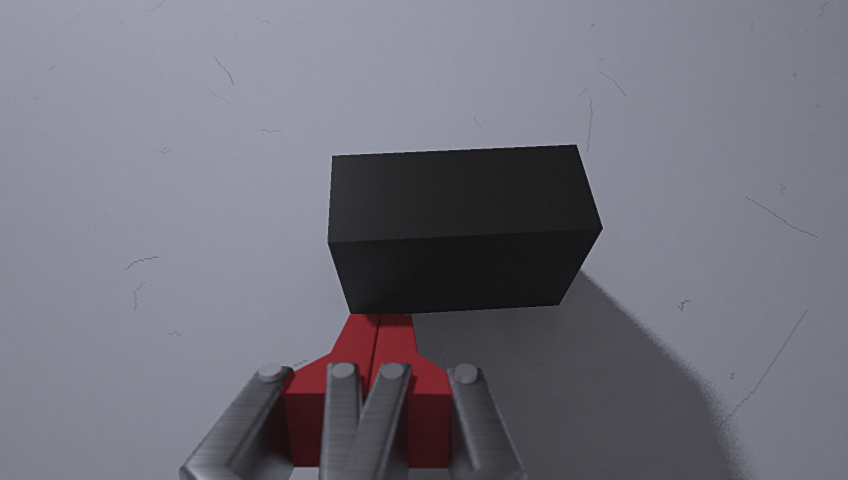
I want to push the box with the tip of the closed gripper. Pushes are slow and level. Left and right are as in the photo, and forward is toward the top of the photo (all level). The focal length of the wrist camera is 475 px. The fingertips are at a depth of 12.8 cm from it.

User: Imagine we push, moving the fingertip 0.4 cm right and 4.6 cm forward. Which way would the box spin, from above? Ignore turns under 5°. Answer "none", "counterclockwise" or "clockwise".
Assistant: clockwise
